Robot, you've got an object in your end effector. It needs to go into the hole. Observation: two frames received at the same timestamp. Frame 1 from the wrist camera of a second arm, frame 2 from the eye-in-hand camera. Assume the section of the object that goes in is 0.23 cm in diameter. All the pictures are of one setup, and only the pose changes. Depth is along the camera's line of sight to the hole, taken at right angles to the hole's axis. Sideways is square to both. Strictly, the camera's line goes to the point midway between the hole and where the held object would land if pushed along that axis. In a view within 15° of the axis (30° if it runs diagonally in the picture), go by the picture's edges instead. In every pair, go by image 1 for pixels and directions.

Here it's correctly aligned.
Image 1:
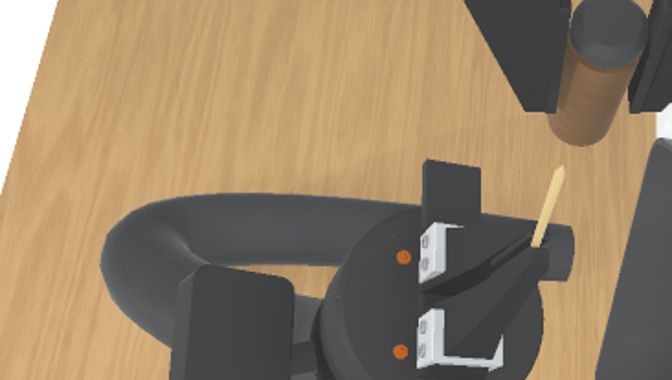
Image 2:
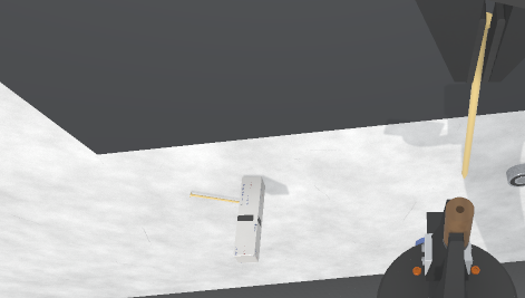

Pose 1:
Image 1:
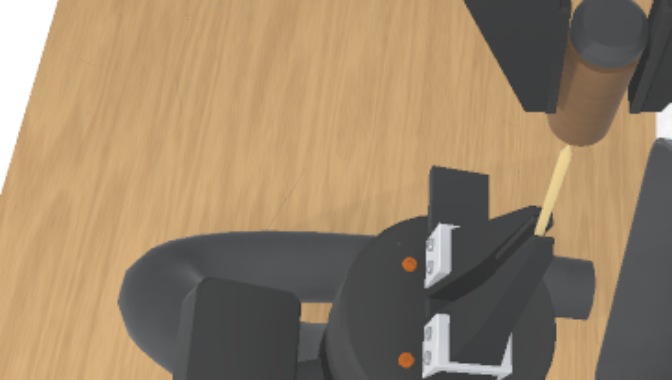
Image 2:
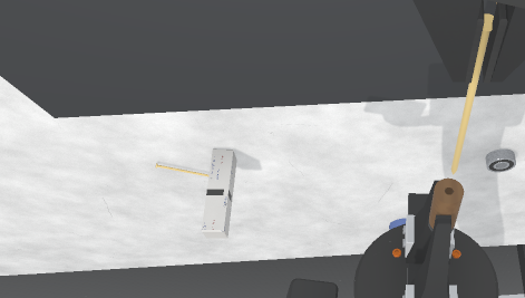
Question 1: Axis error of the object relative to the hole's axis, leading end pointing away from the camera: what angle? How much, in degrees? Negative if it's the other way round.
0
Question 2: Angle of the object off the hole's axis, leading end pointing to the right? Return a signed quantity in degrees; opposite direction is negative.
0
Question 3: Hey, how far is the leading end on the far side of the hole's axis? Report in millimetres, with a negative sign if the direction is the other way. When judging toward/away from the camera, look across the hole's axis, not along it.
-0.1

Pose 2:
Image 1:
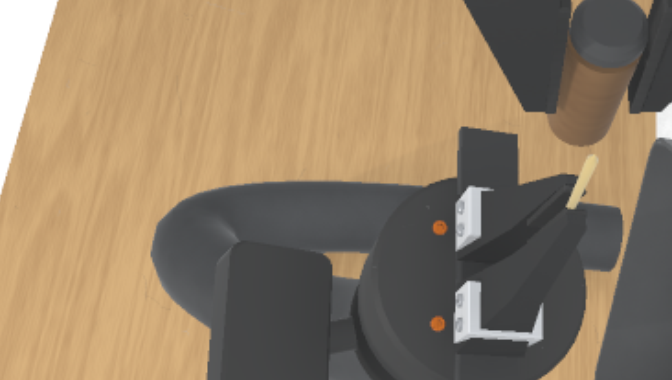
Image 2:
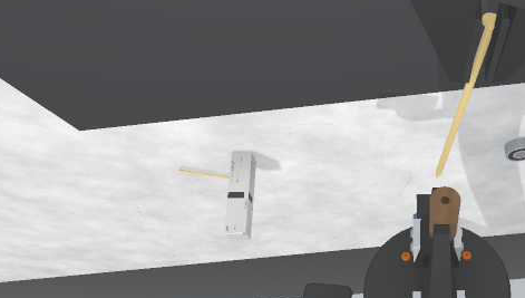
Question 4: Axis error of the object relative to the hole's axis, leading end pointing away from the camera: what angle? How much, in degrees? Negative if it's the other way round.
-11
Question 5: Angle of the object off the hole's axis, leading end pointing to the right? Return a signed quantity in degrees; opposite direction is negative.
0
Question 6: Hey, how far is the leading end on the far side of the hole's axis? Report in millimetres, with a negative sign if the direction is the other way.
-1.5
